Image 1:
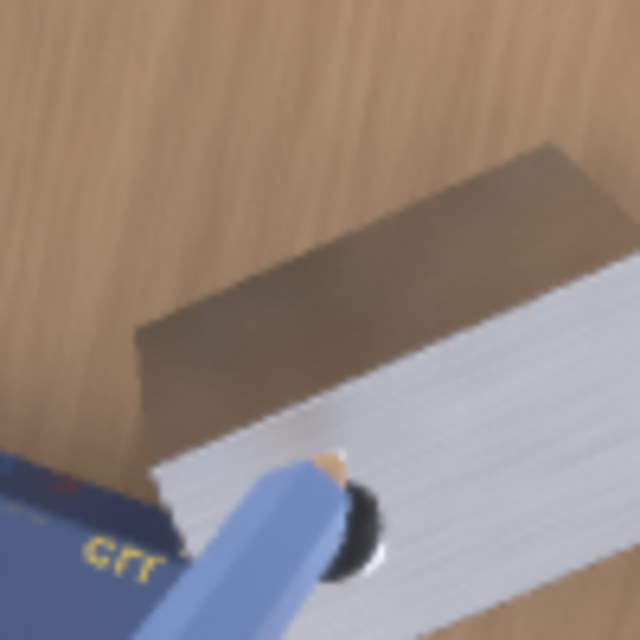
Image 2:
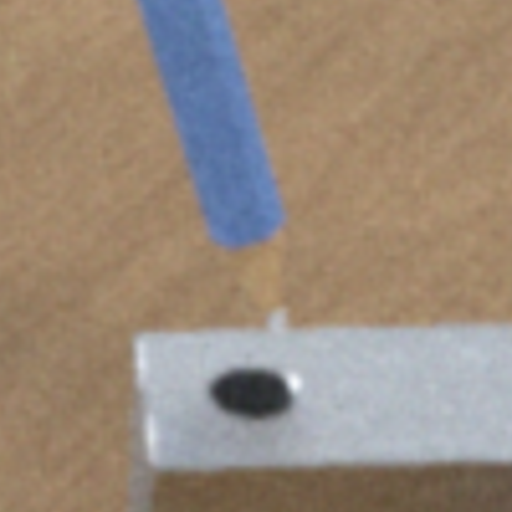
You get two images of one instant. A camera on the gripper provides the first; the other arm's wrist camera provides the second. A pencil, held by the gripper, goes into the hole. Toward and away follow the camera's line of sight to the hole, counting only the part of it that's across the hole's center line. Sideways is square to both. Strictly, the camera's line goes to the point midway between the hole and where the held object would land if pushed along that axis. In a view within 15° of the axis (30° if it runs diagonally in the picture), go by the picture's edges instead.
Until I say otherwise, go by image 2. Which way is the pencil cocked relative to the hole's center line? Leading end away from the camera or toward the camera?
Toward
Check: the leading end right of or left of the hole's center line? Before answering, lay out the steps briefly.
Leading end at (279, 334), hole at (253, 390)
Gap along the axis ≈ 2.6 mm
Pushed straight in, it lands at (278, 351)
Its miss has a component of 21.1 px right
Scale that way ≈ 8.29 px/mm
Offset = 21.1 / 8.29 = 2.5 mm
Answer: Right
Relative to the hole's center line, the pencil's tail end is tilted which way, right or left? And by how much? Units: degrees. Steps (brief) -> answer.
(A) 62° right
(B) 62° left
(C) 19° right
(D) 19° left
Leading end at (279, 334)
30 mm back along its center line: (214, 115)
If it were straight, that would be at (298, 118)
The difference has a component of 84.9 px left
At about 8.78 px/mm, that's 84.9 / 8.78 = 9.7 mm
Its tail end leans asin(9.7 / 30) = 19° that way, so its leading end points right
Answer: D
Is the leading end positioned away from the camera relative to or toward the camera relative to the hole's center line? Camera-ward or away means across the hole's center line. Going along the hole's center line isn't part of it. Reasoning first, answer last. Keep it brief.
Image 2: leading end at (279, 334), hole at (253, 390)
Image 1: leading end at (340, 454), hole at (329, 533)
Let g be the gap along the axis, d the offset away from image 2's camera, and s the offset to the right in image 2
s ≈ 2.6 mm
In image 2 it looks 7.0 mm out along the axis: 0.8 g + 0.6 d = 7.0
In image 1 it looks -6.6 mm out along the axis: 0.37 g - 0.93 d + 0.06 s = -6.6
Solving: g = 2.5 mm, d = 8.3 mm
Answer: Away
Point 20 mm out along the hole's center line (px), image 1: (353, 616)
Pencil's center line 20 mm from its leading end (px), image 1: (287, 528)
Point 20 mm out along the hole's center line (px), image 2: (264, 249)
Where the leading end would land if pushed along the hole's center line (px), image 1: (337, 445)
